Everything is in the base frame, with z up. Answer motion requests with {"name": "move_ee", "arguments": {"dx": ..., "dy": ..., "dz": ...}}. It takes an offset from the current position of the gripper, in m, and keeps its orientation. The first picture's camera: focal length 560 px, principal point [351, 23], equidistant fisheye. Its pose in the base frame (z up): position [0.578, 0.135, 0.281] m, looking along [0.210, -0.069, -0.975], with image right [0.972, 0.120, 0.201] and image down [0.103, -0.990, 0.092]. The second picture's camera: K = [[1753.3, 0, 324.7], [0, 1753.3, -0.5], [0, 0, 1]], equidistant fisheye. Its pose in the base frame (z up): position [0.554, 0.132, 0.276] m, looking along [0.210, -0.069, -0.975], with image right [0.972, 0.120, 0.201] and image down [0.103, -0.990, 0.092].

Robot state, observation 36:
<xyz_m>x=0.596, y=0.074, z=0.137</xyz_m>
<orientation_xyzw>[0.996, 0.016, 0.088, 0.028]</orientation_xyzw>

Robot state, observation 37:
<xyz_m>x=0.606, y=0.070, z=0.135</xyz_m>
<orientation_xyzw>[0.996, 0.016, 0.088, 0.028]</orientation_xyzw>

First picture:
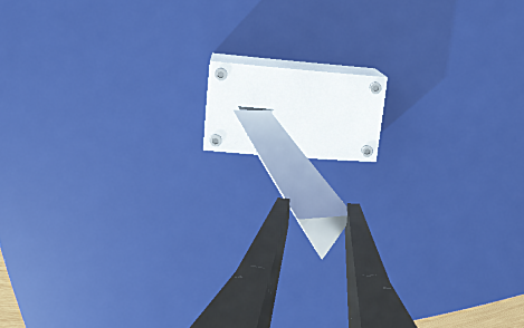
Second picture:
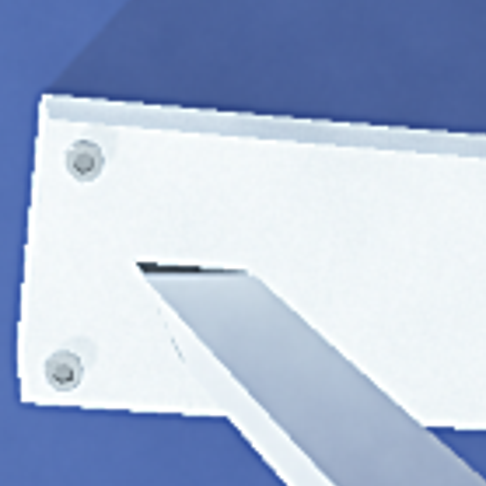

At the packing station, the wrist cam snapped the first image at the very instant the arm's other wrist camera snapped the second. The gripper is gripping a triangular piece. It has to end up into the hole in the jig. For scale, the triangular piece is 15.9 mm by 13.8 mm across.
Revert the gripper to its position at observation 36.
{"name": "move_ee", "arguments": {"dx": -0.010, "dy": 0.004, "dz": 0.002}}

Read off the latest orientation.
[0.996, 0.016, 0.088, 0.028]
